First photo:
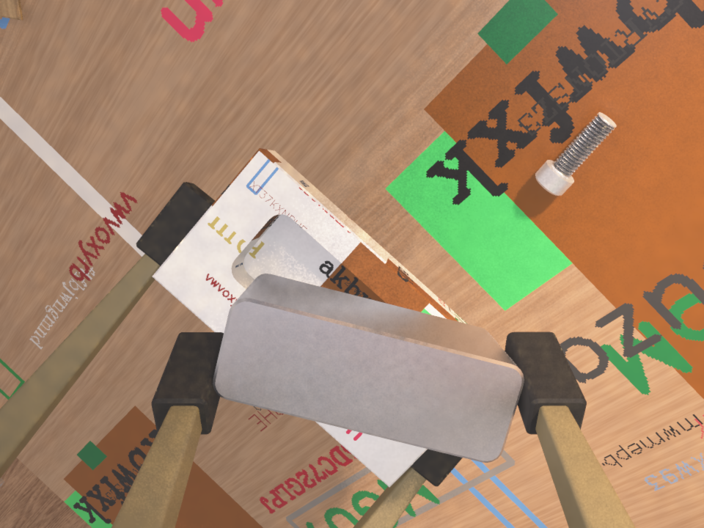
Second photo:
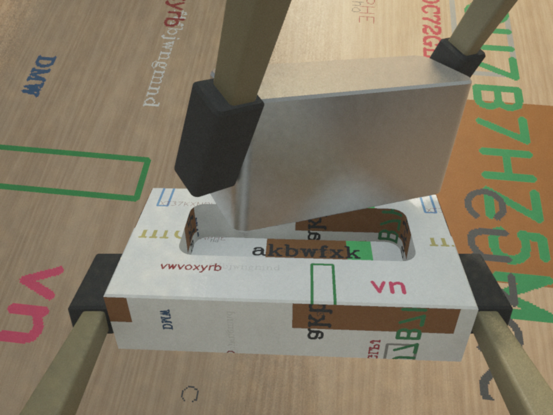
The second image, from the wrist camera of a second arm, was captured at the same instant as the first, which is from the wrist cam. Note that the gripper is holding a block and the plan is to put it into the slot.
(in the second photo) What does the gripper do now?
Tilt the block's back end 4° left and 4° towards the camera, pivoting on its leading end. Turn it 27° clockwise, as seen from its back end. Move the block 6.7 mm left and 2.4 mm towards the camera. Then slide it straight in.
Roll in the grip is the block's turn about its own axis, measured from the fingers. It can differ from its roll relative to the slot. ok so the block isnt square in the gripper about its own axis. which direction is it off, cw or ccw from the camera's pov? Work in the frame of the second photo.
cw
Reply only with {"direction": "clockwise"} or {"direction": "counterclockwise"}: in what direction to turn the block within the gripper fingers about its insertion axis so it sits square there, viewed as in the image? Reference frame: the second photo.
{"direction": "counterclockwise"}
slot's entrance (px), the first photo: [338, 317]
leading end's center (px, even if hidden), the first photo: [365, 341]
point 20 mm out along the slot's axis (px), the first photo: [326, 340]
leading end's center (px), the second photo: [328, 191]
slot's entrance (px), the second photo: [296, 230]
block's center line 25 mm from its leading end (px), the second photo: [345, 79]
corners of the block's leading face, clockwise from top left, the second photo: [208, 189], [398, 159], [442, 193], [236, 233]
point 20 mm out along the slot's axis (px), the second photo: [298, 153]
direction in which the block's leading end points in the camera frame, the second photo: [-0.08, 0.84, 0.54]
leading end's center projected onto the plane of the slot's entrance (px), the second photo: [326, 225]
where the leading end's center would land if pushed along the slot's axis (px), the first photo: [368, 330]
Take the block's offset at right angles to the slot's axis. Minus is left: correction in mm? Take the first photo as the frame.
-6.5 mm
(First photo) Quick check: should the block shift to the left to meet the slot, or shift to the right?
It should shift to the left.
